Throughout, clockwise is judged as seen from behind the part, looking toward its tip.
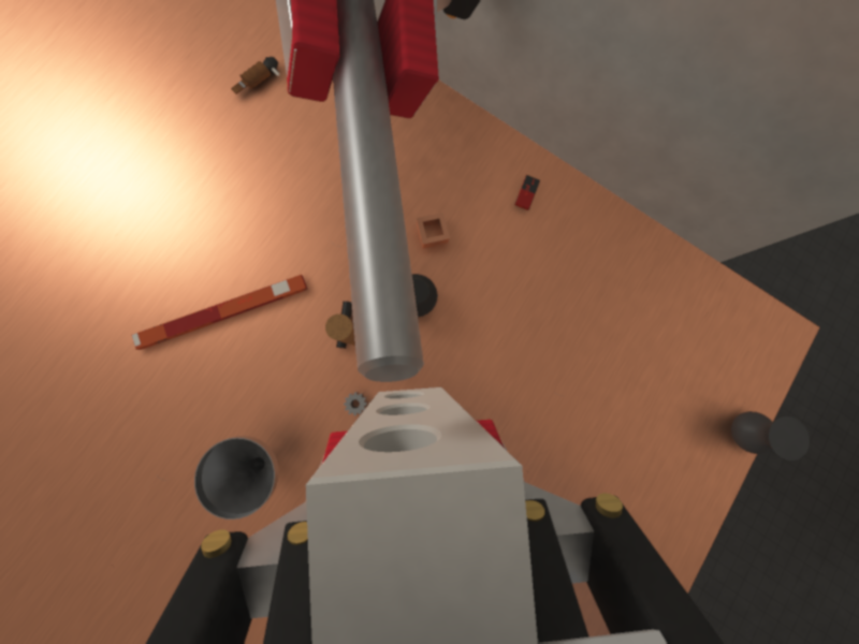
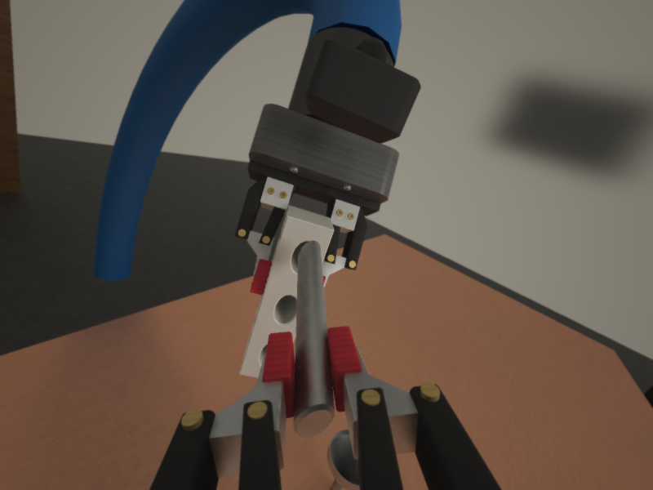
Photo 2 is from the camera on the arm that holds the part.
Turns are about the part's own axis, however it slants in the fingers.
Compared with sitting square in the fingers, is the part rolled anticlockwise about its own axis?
no
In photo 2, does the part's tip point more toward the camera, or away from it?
away
